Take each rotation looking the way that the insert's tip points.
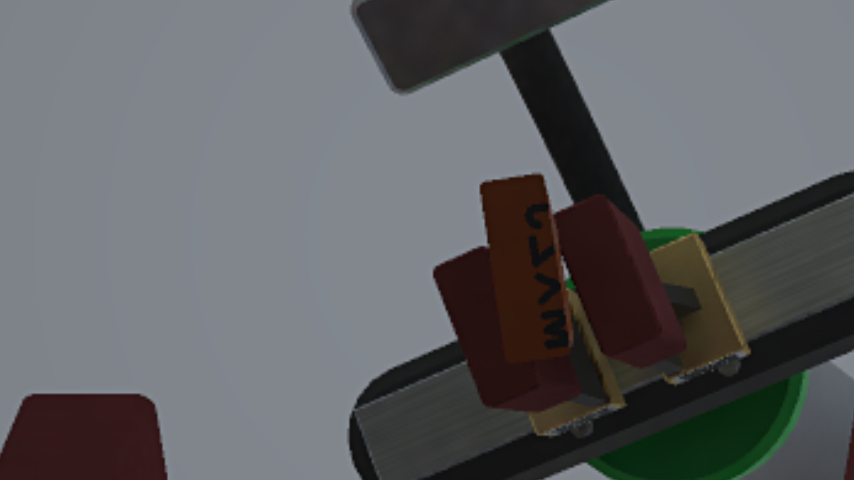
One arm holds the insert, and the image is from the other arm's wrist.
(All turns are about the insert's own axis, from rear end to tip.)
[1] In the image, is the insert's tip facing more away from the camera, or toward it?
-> toward
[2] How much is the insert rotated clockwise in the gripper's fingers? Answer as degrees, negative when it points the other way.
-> -15
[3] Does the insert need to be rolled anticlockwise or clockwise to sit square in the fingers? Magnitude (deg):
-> clockwise, 15°
